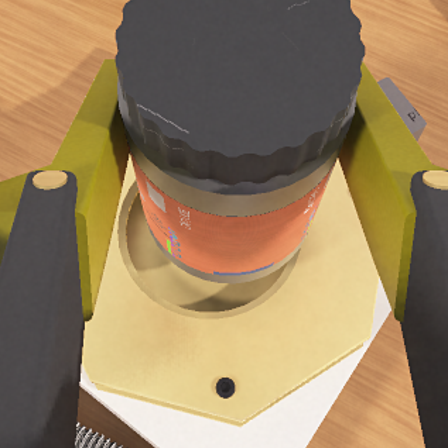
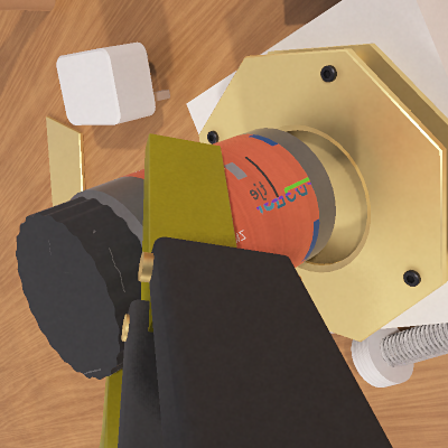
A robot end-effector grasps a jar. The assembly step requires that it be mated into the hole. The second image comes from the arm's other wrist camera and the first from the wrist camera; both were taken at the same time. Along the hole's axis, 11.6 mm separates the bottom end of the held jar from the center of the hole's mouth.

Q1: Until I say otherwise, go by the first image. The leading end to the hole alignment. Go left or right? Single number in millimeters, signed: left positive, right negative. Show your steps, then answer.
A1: Leading end at (228, 202), hole at (209, 226)
Gap along the axis ≈ 11.6 mm
Pushed straight in, it lands at (227, 218)
Its miss has a component of 17.9 px right
Scale that way ≈ 3.77 px/mm
Offset = 17.9 / 3.77 = 4.7 mm
Final answer: 4.7
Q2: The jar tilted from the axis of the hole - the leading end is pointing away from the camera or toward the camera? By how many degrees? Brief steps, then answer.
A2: Leading end at (228, 202)
50 mm back along its center line: (234, 117)
If it were straight, that would be at (232, 108)
The difference has a component of 8.9 px toward the camera
At about 4.52 px/mm, that's 8.9 / 4.52 = 2.0 mm
Its tail end leans asin(2.0 / 50) = 2° that way, so its leading end points away from the camera
Final answer: Away, 2°
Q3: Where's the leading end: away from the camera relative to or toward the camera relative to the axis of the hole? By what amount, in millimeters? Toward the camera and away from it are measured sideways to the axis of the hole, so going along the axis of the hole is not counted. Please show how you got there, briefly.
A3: The first image: leading end at (228, 202), hole at (209, 226)
The second image: leading end at (278, 194), hole at (302, 200)
Let g be the gap along the axis, d the offset away from the first image's camera, and s the offset to the right in the first image
s ≈ 4.7 mm
In the first image it looks 6.0 mm out along the axis: 0.33 g + 0.94 d - 0.03 s = 6.0
In the second image it looks 5.6 mm out along the axis: 0.67 g + 0.38 d - 0.64 s = 5.6
Solving: g = 11.4 mm, d = 2.5 mm
Final answer: Away, 2.5 mm
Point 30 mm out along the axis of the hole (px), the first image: (209, 182)
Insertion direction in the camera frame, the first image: [0.00, 0.47, 0.88]
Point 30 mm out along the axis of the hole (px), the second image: (237, 229)
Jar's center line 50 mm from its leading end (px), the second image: (157, 252)
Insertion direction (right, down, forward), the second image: [0.75, -0.29, 0.59]
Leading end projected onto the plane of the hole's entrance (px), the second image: (302, 184)
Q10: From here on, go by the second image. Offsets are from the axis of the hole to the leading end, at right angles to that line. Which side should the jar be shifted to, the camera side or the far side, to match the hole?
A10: The far side, 2.7 mm.
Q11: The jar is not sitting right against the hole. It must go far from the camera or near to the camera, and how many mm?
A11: Far from the camera, by 2.7 mm.
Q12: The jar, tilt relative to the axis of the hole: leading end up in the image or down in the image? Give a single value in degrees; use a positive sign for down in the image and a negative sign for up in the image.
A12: -2
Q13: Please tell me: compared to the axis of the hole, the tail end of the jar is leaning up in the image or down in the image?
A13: Down
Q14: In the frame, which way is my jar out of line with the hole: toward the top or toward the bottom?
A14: top
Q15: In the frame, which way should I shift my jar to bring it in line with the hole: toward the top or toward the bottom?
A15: bottom
